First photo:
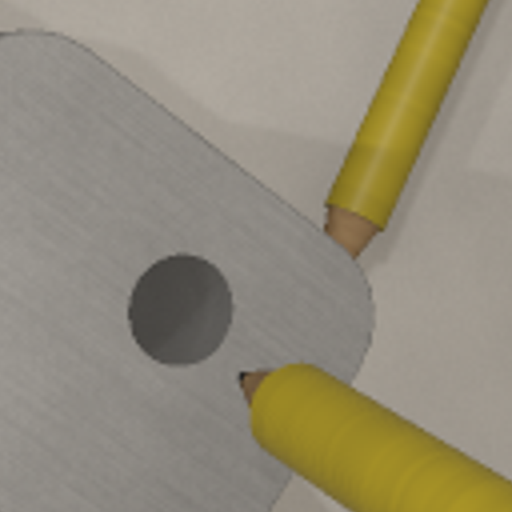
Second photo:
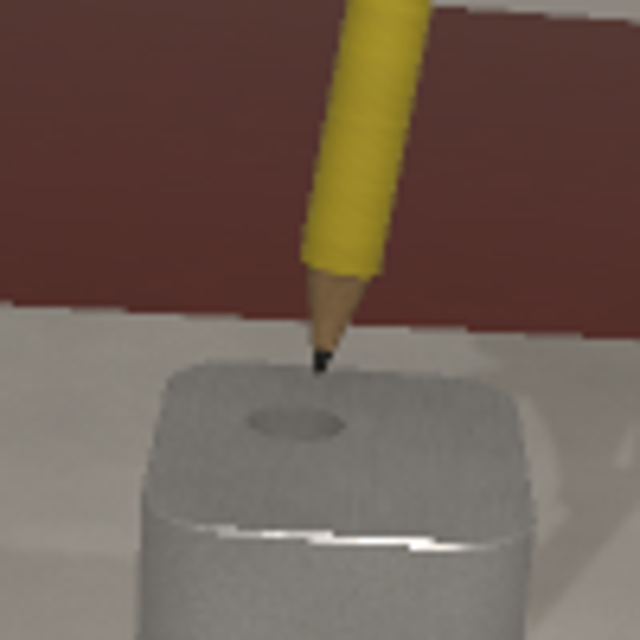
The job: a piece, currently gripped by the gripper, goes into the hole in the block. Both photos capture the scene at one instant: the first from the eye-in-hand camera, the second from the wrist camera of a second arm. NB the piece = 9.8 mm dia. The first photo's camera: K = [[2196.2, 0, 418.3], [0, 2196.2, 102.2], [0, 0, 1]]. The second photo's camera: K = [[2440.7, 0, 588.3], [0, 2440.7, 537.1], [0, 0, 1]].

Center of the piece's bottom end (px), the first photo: (242, 376)
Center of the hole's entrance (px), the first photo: (181, 310)
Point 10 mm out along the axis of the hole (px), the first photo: (218, 318)
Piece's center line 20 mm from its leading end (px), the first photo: (320, 427)
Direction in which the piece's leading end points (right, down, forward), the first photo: [-0.45, -0.14, 0.88]
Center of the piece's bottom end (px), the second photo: (318, 373)
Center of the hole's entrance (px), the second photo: (295, 422)
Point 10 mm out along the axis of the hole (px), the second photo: (300, 343)
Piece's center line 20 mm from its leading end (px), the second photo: (348, 216)
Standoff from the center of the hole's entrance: 3.4 mm
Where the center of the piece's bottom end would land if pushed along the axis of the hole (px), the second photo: (316, 400)
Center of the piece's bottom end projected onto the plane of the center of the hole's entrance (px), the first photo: (229, 373)
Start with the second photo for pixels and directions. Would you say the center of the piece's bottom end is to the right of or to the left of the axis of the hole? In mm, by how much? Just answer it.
Right, 2.4 mm
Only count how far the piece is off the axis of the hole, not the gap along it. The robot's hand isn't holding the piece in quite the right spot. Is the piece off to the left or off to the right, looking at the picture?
It's off to the right.
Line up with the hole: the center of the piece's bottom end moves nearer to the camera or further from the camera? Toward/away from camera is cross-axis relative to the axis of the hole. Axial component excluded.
Nearer
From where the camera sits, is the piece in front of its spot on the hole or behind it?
behind
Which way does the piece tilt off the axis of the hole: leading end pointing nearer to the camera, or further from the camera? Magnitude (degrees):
Nearer, 4°
